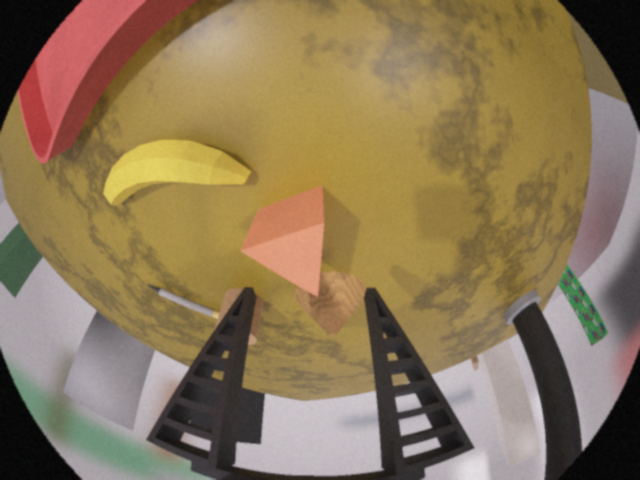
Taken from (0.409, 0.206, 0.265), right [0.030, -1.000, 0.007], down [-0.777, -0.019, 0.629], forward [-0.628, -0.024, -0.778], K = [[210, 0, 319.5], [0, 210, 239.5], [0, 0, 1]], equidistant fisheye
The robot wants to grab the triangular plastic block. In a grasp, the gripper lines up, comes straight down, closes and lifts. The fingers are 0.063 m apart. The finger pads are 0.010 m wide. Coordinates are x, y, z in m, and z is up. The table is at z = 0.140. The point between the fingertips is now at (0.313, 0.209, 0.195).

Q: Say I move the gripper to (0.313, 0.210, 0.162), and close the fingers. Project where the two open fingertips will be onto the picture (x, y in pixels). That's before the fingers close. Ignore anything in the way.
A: (262, 254) and (354, 254)

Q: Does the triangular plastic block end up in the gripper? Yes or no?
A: Yes

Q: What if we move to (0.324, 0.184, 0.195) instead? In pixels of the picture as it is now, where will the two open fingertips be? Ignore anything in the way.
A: (295, 282) and (410, 279)

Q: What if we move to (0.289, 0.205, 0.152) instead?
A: (276, 268) and (355, 267)

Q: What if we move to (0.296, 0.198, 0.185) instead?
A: (278, 296) and (372, 295)

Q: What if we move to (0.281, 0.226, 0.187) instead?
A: (243, 309) and (330, 311)

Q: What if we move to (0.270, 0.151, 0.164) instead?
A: (343, 295) and (413, 291)

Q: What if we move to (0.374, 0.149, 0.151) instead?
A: (361, 163) and (453, 173)

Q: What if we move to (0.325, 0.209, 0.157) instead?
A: (264, 236) and (358, 235)

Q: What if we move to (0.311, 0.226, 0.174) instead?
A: (237, 267) and (332, 268)
